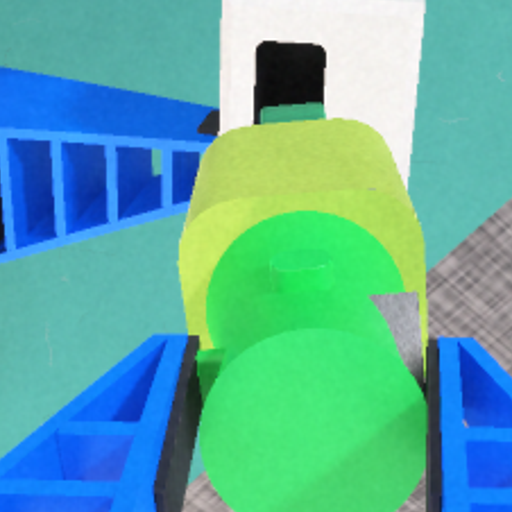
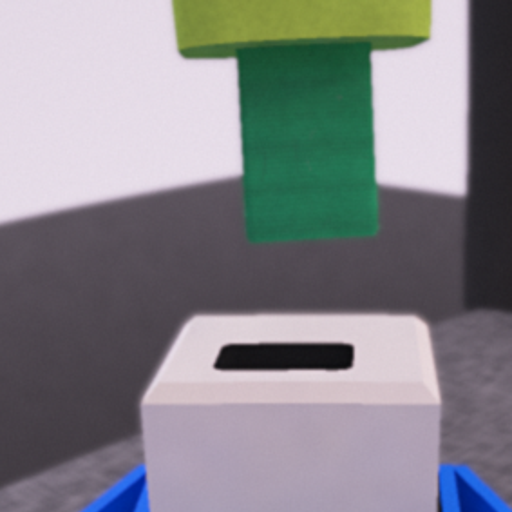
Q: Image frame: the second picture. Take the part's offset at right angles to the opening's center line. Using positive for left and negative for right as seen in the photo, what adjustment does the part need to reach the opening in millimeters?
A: +3.2 mm
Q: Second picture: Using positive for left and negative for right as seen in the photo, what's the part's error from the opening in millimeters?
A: -3.2 mm
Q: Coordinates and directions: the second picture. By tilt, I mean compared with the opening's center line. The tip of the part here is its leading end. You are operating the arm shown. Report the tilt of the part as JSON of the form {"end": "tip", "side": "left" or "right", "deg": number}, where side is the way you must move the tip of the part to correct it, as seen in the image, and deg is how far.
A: {"end": "tip", "side": "left", "deg": 2}
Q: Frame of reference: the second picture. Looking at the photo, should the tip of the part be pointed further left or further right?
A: It should be pointed further left.
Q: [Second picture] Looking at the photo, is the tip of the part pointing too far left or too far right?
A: It's pointing too far right.
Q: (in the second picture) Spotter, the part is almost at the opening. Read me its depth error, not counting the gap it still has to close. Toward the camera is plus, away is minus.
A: -1.9 mm
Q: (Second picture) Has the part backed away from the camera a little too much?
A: Yes
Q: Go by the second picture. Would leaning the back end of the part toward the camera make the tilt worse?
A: No
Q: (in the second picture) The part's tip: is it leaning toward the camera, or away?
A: toward
